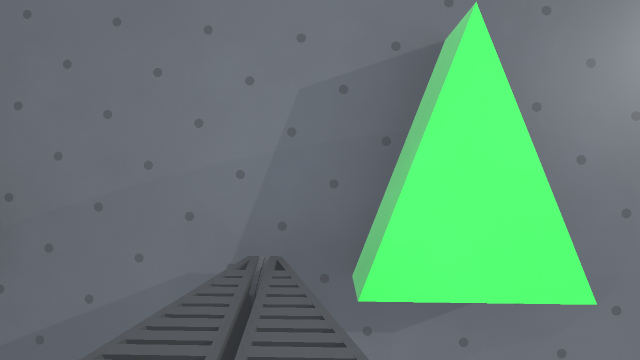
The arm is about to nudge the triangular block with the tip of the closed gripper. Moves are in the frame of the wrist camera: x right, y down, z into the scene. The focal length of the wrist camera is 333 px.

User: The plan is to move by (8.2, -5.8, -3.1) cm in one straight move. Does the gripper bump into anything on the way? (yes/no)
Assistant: yes

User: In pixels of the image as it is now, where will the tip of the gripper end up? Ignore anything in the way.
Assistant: (538, 93)

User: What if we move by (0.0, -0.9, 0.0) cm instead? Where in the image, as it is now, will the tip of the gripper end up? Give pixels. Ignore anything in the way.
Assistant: (266, 245)

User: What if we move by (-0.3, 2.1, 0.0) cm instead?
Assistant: (257, 325)

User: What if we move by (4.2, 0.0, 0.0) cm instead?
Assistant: (377, 269)
